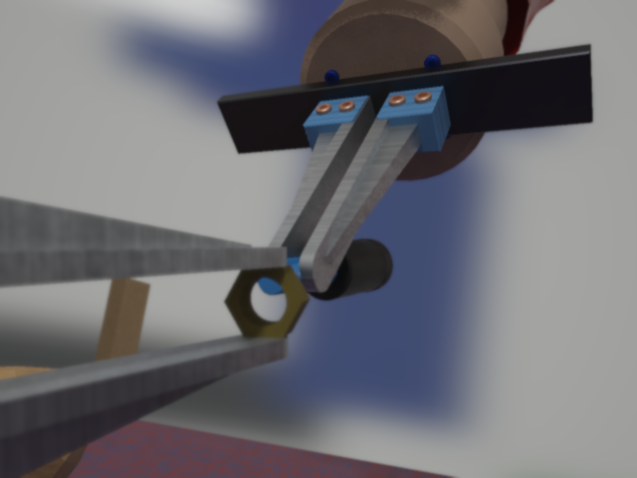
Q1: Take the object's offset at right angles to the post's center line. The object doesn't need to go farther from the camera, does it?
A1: Yes, it does.
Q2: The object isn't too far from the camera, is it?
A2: No, it isn't.
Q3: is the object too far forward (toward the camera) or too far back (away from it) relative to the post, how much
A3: too far forward, 7.3 mm
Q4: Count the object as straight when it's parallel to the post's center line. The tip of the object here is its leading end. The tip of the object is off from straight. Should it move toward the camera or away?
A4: toward
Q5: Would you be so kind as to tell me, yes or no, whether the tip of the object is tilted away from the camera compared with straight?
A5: Yes
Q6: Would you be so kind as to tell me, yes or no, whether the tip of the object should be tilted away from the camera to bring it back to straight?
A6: No
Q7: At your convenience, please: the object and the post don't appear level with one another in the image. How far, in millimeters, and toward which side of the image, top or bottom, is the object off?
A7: Toward the bottom, 4.2 mm
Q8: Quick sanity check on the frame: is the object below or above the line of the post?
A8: Below
